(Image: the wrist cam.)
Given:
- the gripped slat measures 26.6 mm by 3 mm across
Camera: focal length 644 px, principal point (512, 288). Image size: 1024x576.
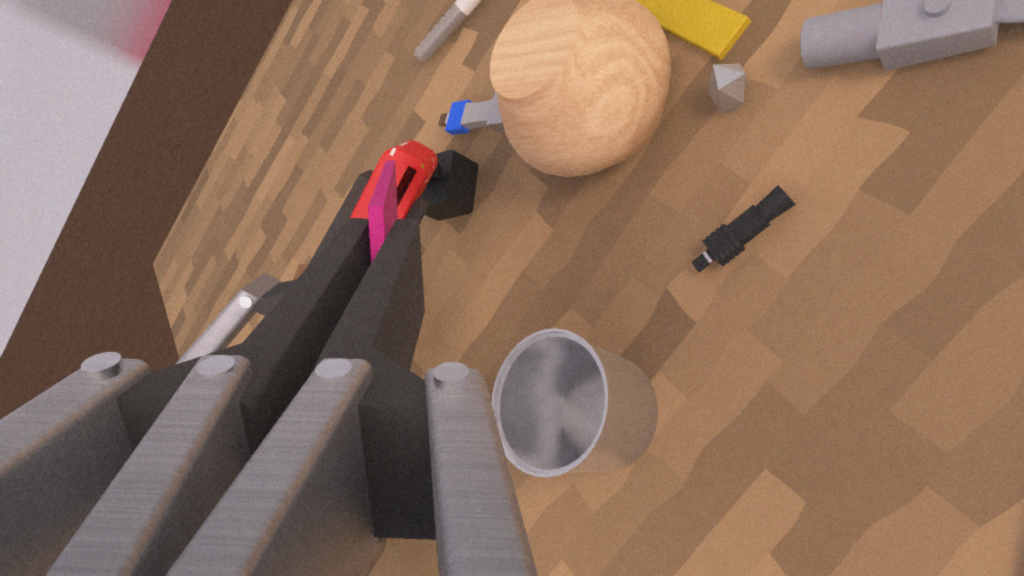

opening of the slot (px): (394, 202)
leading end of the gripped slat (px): (392, 201)
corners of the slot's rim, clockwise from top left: (408, 165), (417, 170), (381, 237), (372, 232)
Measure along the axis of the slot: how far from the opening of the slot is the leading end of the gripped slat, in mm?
Unclear from nearly end-on: roughly 0 to 23 mm. A look from the side would help.
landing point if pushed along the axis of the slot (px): (397, 196)
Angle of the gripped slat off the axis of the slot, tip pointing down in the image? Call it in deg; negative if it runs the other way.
-1
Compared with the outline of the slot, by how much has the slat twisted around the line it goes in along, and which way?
Anticlockwise, 30°.
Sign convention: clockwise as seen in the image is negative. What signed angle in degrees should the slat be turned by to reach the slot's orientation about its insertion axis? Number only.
-30
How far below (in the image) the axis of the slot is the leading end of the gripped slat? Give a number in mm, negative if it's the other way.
-2
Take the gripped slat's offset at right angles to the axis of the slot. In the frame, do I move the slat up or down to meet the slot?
down
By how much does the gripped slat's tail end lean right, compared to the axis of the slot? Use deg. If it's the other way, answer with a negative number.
+7
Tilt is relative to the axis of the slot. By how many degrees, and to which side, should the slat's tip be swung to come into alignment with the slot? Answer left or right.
7 degrees, right
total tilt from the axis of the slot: 7 degrees
